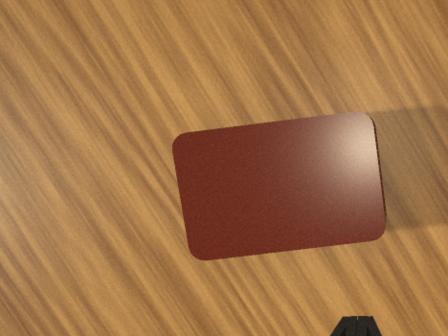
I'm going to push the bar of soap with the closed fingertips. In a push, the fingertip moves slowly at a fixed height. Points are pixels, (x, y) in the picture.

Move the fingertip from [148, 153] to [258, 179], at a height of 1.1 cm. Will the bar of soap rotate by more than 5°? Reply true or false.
false
